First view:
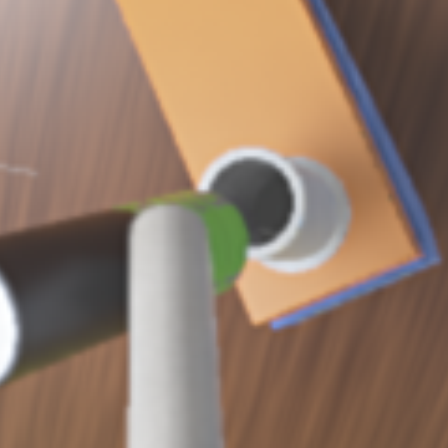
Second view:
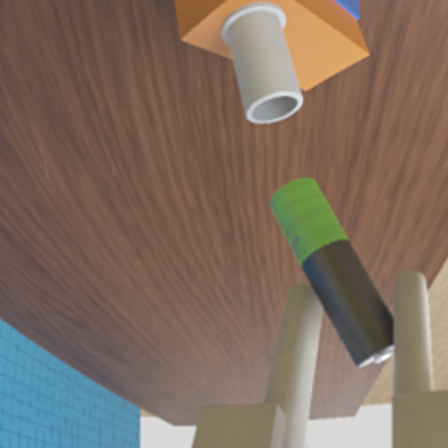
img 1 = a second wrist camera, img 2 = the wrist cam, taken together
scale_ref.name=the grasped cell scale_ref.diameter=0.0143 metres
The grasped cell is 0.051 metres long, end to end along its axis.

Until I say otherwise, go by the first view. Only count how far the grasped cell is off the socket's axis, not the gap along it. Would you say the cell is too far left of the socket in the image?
No
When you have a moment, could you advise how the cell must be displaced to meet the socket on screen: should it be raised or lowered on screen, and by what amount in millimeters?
Raised, 7.3 mm
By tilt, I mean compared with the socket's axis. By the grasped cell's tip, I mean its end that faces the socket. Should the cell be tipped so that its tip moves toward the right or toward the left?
Its tip should move toward the left.
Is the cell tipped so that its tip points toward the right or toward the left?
Its tip points toward the right.
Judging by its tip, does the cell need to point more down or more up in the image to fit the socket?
down
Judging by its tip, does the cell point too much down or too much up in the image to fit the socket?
up
